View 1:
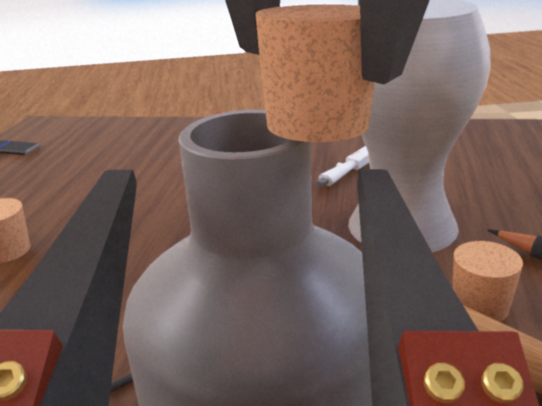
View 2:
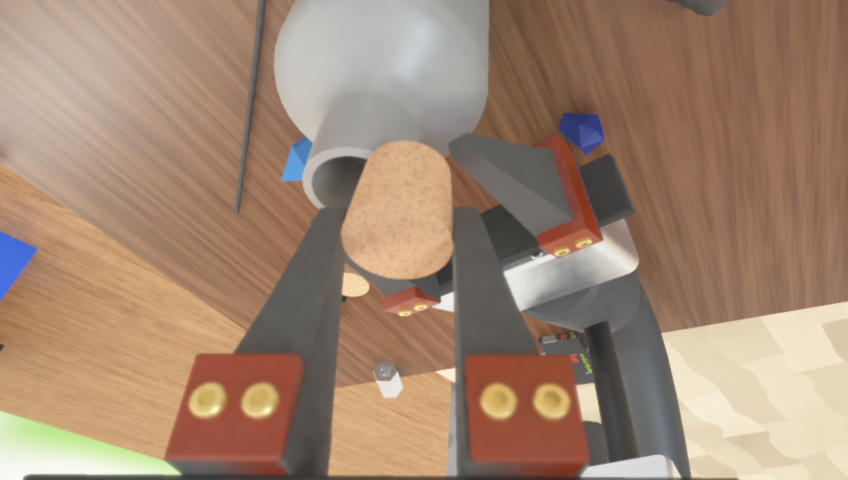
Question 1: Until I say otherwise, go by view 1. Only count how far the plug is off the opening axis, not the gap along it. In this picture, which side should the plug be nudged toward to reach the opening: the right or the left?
It should be nudged toward the left.

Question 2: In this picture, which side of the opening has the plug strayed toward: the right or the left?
It has strayed toward the right.

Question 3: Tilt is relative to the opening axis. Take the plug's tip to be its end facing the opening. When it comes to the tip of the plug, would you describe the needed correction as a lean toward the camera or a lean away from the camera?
Away

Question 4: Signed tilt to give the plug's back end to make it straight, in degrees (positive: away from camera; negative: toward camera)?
-2°

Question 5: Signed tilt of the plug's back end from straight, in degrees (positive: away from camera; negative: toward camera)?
+2°

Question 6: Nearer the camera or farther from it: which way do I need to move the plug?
Farther from it.

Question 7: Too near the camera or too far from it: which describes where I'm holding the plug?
Too near the camera.

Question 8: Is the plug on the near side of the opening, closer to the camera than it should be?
Yes

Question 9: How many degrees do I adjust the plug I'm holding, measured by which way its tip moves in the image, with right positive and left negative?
2°
